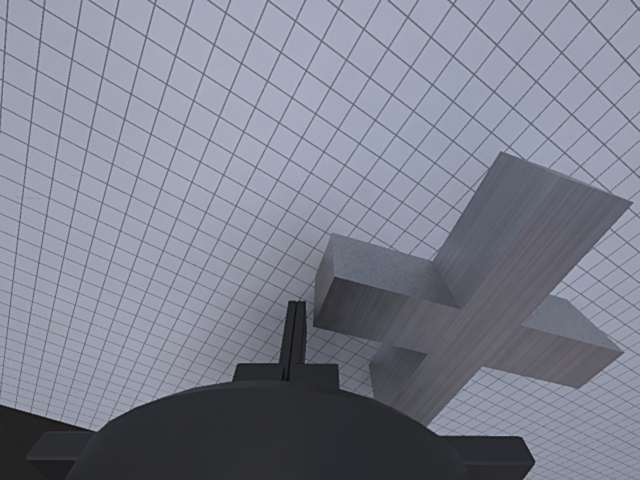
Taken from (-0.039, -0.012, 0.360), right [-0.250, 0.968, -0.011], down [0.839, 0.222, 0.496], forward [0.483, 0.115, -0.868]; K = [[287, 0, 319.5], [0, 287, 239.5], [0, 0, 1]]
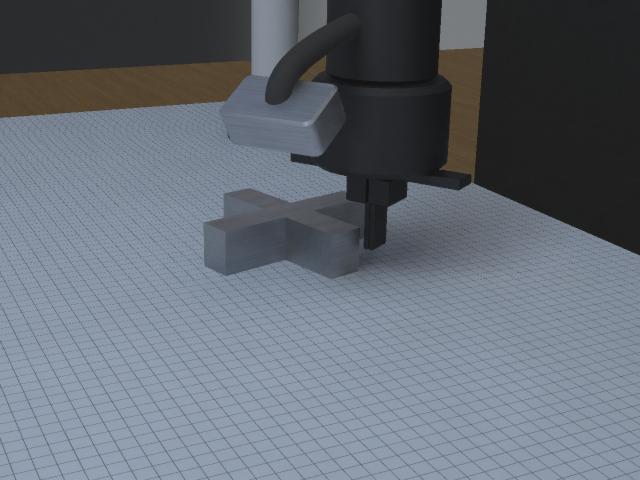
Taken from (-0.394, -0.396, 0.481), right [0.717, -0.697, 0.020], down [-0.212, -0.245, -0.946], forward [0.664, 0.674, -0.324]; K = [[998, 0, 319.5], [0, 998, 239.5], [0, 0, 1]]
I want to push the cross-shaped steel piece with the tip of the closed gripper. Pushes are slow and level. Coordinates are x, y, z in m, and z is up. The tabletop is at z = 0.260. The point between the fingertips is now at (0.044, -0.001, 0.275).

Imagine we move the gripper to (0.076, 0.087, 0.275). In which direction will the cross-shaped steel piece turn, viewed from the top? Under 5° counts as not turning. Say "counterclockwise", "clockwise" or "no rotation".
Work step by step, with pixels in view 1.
The push goes from (298, 316) to (458, 396).
In view 1, it goes mostly right.
The center of mass is at (456, 311).
The push's line passes below the center of mass.
Pushing right, below the center of mass, turns it counterclockwise.
Answer: counterclockwise
